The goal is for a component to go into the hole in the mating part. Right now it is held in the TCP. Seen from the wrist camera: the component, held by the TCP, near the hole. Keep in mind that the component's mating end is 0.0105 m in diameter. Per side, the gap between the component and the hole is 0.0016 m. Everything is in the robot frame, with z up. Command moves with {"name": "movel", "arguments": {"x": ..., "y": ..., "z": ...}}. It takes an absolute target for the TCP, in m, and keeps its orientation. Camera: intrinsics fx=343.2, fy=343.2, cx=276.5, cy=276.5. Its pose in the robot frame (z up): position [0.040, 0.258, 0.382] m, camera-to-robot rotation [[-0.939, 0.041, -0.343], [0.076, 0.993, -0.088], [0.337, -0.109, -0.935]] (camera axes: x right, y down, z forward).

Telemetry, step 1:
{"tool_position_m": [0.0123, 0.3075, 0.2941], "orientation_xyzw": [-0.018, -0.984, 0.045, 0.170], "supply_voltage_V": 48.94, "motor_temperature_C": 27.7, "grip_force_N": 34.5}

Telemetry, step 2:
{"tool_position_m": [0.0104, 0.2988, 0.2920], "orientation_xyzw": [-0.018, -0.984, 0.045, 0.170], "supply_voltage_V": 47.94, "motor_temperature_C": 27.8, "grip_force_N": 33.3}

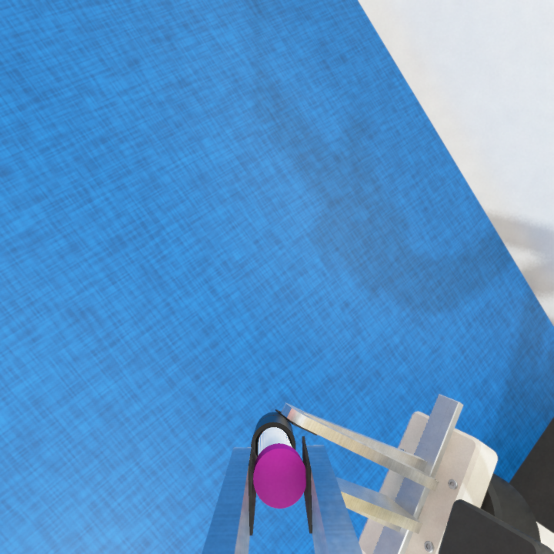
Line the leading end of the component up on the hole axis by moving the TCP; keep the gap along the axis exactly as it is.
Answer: {"name": "movel", "arguments": {"x": 0.0109, "y": 0.3017, "z": 0.2923}}
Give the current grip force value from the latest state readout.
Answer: 33.3 N
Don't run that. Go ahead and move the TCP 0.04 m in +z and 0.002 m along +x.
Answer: {"name": "movel", "arguments": {"x": 0.0124, "y": 0.2988, "z": 0.3320}}
